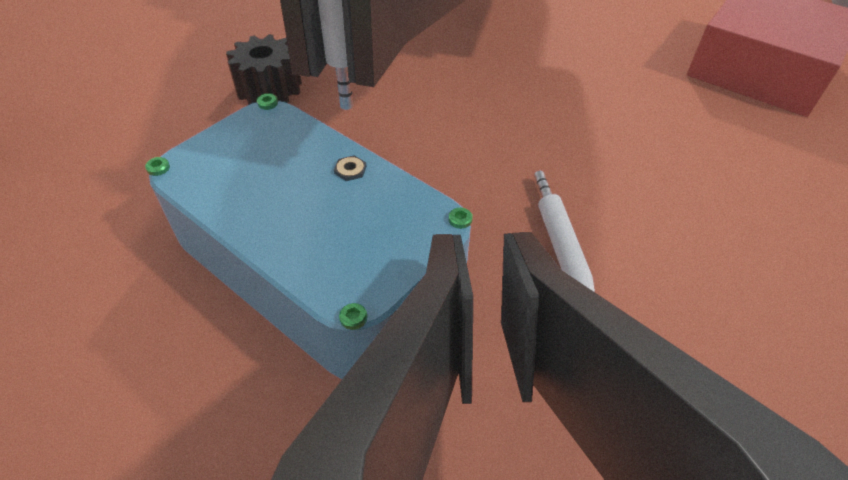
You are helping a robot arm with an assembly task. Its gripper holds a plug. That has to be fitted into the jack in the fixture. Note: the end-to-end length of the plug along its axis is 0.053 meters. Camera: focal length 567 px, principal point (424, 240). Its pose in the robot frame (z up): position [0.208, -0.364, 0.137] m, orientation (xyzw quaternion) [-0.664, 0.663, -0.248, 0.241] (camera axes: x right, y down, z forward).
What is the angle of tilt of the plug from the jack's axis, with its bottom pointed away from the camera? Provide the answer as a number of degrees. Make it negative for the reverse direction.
-0.4
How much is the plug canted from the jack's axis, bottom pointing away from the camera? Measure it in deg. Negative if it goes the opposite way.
-0.4
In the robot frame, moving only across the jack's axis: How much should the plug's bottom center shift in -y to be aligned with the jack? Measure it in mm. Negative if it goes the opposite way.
-0.6
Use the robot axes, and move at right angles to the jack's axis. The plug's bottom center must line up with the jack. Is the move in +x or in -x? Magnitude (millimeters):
-x, 2.5 mm
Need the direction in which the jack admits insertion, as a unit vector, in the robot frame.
[0.00, 0.00, -1.00]
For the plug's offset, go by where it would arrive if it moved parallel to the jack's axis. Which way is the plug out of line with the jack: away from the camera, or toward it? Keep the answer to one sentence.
It is out of line away from the camera.
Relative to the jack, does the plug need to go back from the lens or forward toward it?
Forward toward the lens, 2.3 mm.
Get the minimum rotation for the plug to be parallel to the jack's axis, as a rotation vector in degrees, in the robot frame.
[0, 0, 0]
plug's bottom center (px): (347, 107)
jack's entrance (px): (350, 166)
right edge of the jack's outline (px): (356, 165)
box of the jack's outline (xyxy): [343, 161, 356, 170]
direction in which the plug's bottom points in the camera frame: [-0.01, 0.65, 0.76]
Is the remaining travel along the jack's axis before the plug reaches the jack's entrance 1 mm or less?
no
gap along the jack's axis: 18.4 mm
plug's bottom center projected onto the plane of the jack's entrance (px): (353, 160)
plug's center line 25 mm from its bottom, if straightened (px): (336, 16)
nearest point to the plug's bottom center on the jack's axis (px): (343, 112)
